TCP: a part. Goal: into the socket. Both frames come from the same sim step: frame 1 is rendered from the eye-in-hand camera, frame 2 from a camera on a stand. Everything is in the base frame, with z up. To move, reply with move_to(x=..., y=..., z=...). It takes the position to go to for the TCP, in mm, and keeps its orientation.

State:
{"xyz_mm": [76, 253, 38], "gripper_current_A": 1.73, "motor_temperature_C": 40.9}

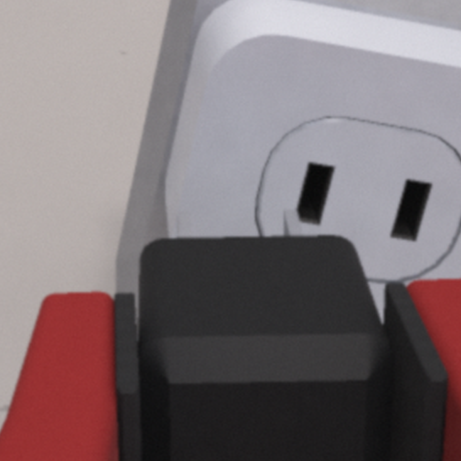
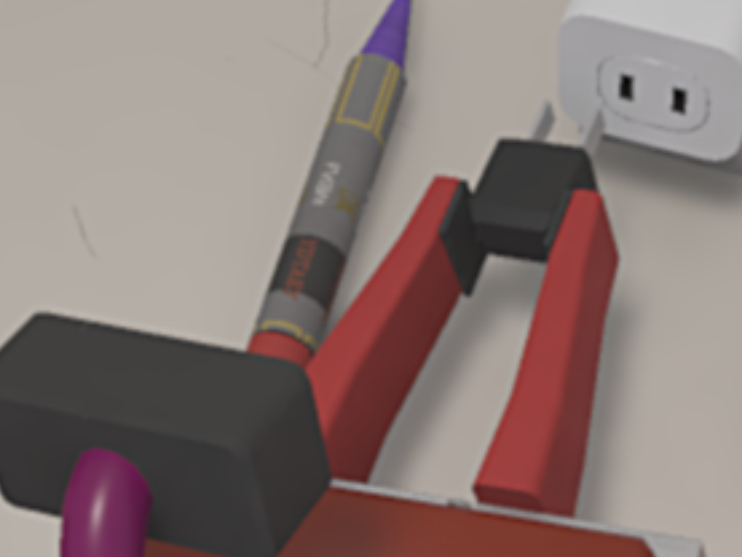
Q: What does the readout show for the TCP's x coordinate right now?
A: 76
